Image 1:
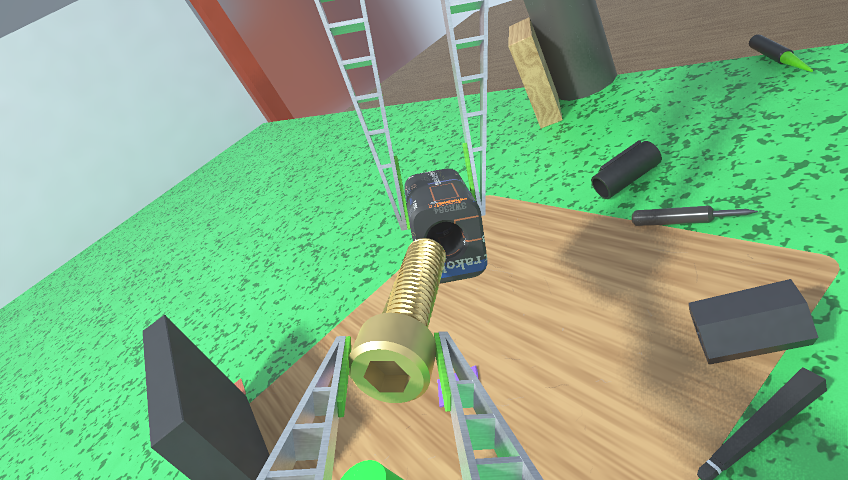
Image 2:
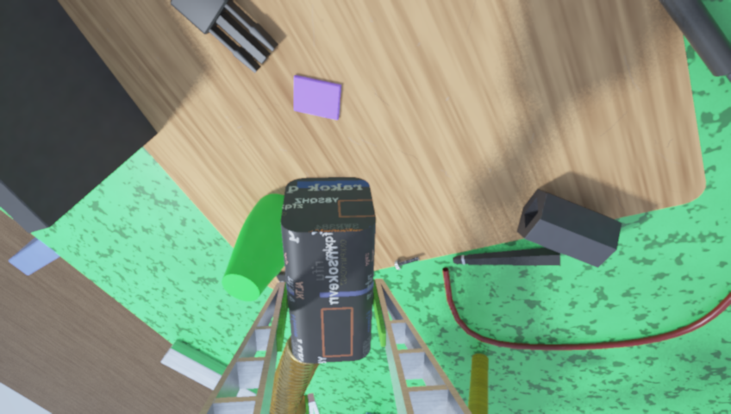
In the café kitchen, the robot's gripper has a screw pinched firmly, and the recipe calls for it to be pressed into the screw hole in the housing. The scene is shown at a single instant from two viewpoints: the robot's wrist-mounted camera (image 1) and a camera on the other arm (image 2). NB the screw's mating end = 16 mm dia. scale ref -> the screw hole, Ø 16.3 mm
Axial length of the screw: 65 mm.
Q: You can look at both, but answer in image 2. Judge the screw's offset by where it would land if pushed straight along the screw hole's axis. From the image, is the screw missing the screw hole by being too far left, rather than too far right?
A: Yes
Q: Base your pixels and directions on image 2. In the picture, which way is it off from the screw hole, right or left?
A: left
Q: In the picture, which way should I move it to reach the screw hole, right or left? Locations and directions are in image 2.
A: right
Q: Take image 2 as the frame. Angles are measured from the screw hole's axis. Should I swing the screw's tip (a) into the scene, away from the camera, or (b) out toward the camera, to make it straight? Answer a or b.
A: a
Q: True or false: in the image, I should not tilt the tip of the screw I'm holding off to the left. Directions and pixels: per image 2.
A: False
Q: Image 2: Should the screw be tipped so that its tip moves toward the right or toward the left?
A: Its tip should move toward the left.
